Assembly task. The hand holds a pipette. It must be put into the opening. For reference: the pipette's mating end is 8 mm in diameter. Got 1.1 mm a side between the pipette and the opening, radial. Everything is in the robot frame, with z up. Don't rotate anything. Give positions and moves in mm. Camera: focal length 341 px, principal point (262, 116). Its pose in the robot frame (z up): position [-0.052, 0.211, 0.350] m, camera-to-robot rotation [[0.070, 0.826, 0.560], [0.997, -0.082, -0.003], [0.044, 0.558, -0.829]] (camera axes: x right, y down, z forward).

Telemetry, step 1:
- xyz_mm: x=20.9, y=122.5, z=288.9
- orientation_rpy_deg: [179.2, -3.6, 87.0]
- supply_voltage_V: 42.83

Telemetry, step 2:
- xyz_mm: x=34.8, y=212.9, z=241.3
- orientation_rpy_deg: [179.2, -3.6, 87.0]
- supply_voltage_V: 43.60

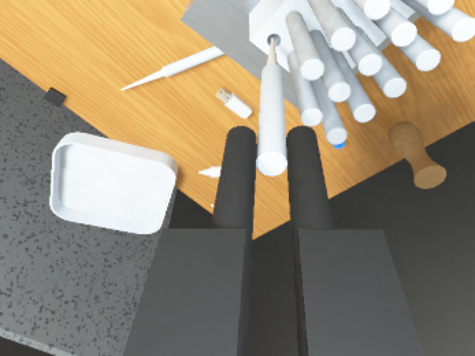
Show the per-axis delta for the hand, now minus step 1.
x=13.9, y=90.4, z=-47.6
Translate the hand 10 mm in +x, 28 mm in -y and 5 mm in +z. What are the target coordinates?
x=44.8, y=184.9, z=246.3
